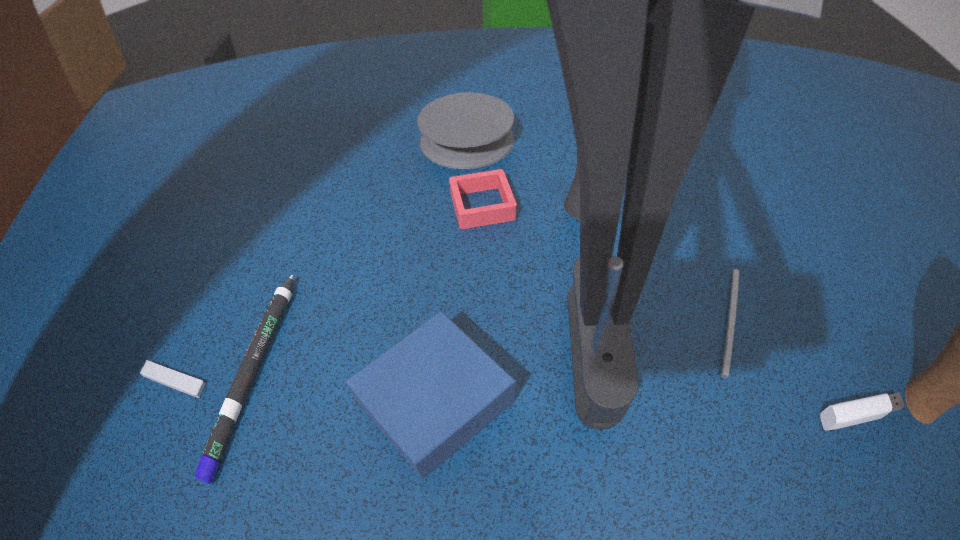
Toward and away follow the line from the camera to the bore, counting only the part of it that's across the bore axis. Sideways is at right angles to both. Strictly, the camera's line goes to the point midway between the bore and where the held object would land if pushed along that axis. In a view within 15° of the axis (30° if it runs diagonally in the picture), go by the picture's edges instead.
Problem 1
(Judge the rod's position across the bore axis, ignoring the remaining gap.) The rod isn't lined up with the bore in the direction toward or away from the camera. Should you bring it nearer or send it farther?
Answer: Farther
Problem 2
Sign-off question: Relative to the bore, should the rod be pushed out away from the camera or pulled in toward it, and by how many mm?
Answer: Out away from the camera, 3.1 mm
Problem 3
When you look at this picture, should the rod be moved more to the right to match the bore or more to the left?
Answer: right
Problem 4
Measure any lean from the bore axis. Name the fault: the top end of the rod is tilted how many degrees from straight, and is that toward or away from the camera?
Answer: 9 degrees toward the camera
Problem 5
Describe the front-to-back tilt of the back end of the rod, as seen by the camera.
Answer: Leaning toward the camera
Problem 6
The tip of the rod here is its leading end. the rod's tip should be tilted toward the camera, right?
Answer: yes
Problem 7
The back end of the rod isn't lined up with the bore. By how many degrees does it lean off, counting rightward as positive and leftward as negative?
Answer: -2°
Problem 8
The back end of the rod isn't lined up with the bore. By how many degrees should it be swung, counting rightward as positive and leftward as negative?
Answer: +2°
